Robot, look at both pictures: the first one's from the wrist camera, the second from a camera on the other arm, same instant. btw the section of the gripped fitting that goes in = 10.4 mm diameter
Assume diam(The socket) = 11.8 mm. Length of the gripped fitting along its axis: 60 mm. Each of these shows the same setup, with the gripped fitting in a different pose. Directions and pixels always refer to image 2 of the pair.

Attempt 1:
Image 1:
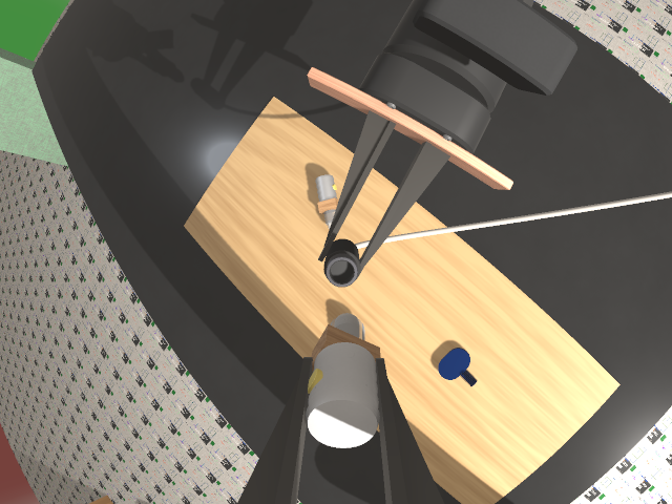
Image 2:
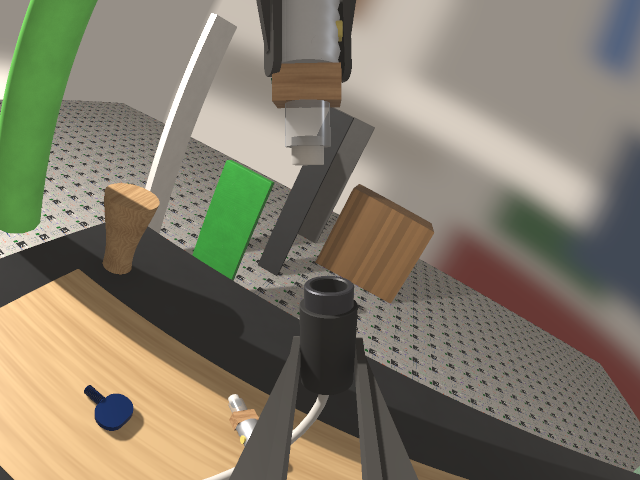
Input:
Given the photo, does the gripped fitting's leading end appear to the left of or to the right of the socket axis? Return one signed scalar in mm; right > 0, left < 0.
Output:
-7.2

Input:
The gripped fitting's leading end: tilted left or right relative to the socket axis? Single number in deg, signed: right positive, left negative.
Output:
1

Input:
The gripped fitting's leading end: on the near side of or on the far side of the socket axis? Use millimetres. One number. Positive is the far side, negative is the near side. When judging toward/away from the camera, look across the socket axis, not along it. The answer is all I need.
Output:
9.0

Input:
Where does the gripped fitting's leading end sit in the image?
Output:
(307,164)

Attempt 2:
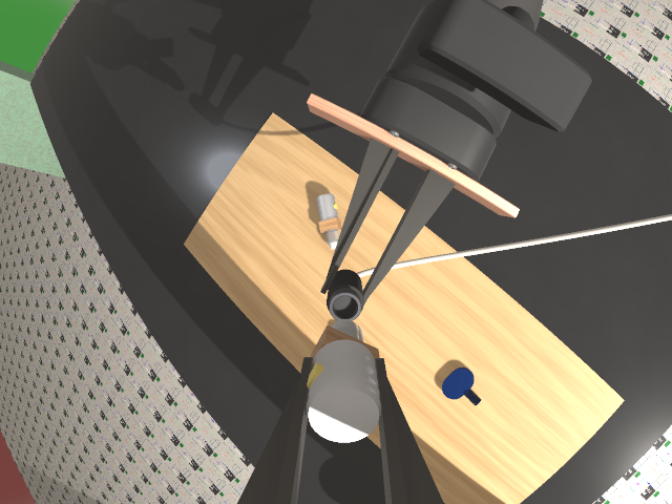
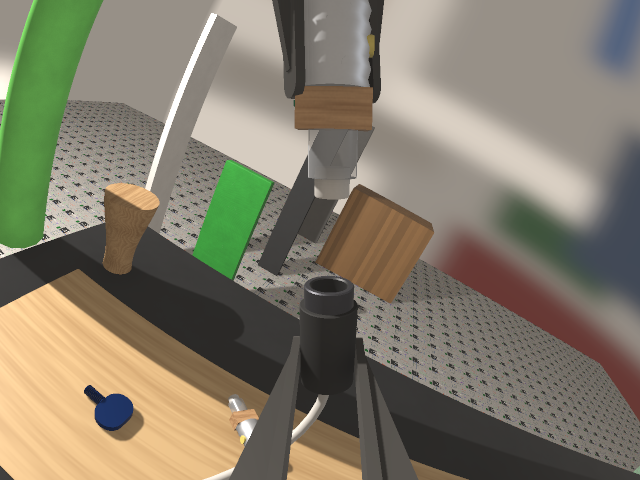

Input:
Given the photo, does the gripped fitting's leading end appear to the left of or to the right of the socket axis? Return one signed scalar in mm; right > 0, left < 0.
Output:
0.3

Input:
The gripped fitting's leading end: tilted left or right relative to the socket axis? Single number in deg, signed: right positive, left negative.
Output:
0

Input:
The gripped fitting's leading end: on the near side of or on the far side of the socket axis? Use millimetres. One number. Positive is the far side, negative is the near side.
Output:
-0.5

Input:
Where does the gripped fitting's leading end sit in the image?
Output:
(331,196)

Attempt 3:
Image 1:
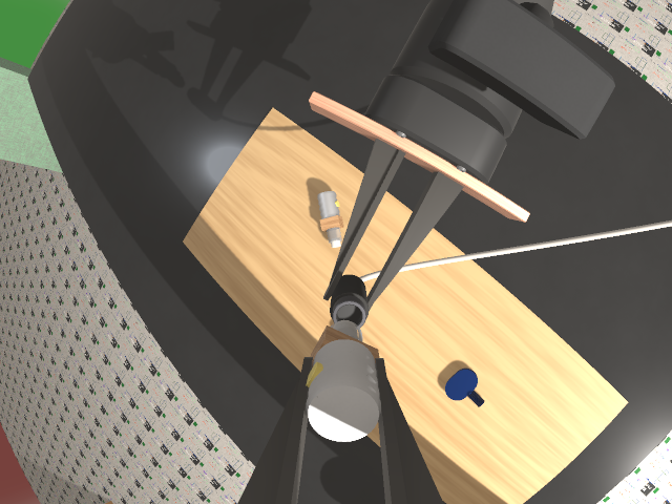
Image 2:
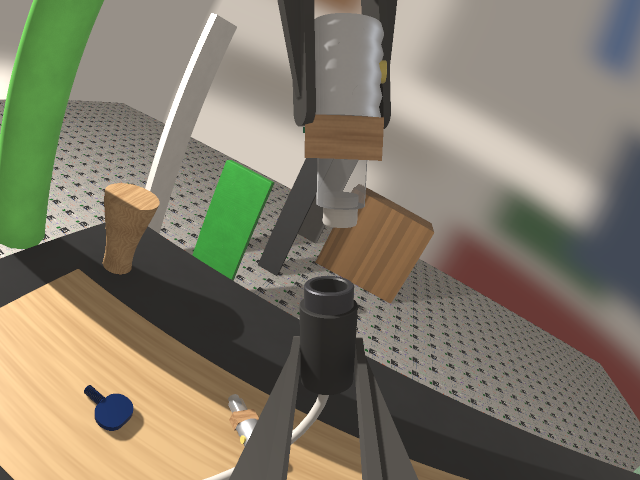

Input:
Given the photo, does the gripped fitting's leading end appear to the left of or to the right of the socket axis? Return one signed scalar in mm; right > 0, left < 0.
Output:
2.8

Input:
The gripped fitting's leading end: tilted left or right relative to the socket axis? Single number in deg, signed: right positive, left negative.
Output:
-1

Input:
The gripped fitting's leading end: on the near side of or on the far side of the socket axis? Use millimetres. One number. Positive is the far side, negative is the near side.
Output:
-0.9

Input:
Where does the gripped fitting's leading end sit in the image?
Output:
(339,223)

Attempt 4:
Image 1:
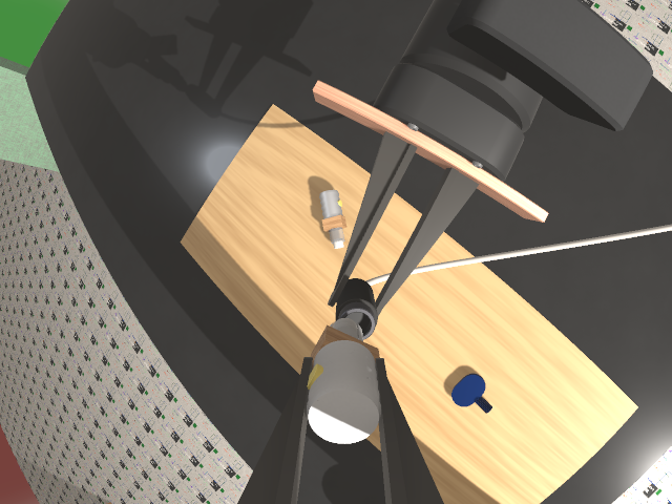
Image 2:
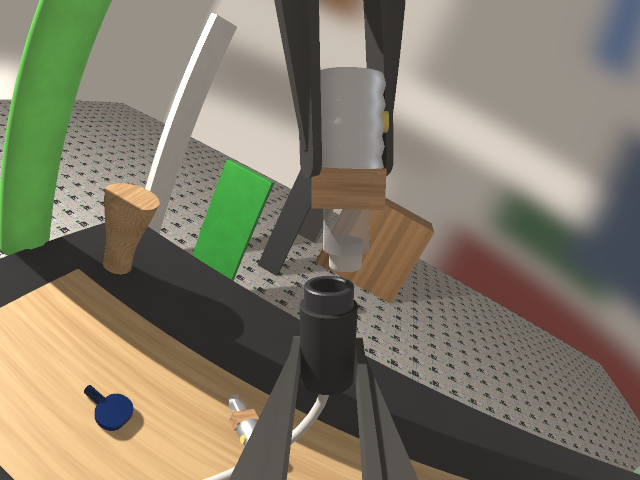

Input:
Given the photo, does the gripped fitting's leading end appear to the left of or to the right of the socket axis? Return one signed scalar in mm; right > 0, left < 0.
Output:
5.0

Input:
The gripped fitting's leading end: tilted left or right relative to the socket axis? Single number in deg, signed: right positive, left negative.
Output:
0

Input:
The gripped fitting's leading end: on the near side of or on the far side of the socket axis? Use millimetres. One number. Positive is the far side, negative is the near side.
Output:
1.8

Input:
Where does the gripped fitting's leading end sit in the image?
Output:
(345,266)

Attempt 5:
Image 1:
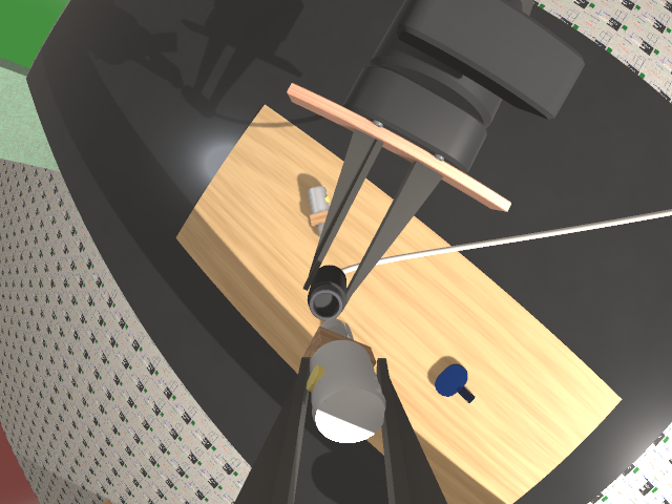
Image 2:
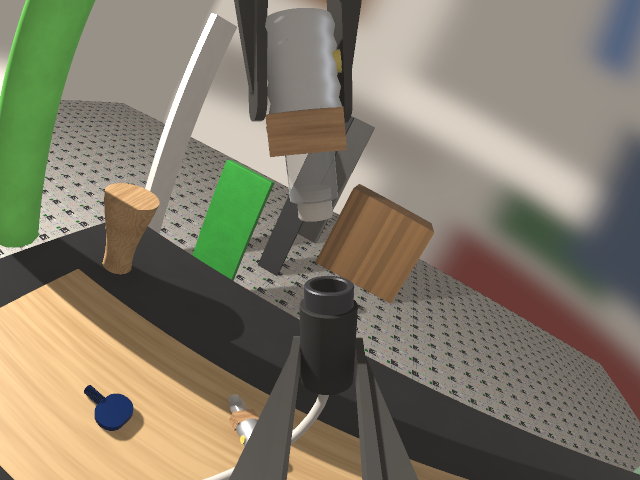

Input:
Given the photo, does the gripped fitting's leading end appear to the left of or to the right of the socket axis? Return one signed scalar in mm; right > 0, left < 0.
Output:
-4.4

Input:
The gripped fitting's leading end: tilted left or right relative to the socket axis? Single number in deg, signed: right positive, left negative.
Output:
6

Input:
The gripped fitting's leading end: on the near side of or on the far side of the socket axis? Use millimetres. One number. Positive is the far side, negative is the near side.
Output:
0.2

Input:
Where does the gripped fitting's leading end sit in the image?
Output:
(315,216)
